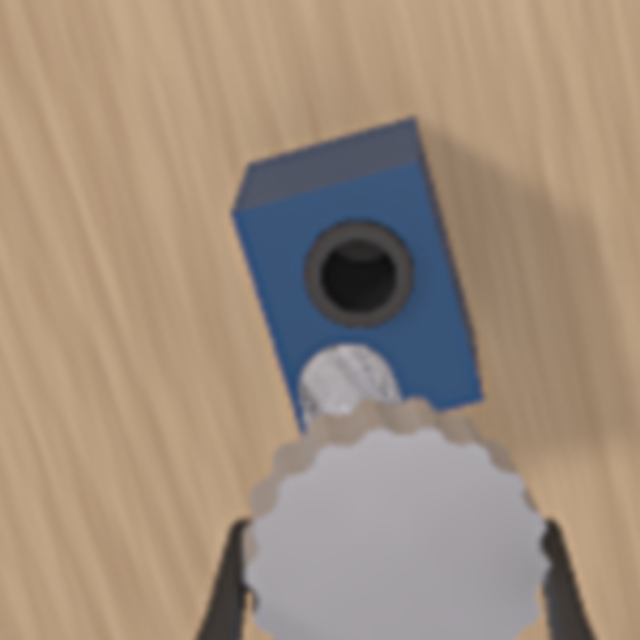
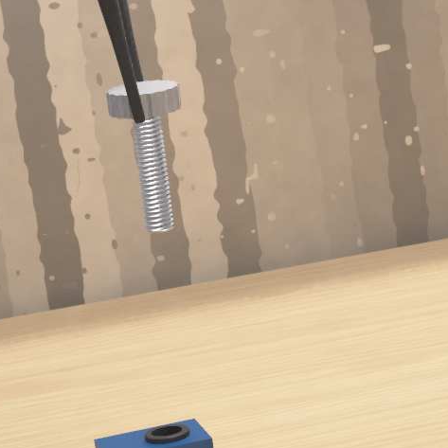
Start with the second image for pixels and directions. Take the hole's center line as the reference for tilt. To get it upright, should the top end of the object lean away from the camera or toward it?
away

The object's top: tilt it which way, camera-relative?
Away from the camera.

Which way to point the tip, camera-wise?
Toward the camera.

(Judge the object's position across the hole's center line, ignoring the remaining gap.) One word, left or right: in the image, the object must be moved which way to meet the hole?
left

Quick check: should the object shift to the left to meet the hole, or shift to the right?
It should shift to the left.

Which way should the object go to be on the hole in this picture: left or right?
left
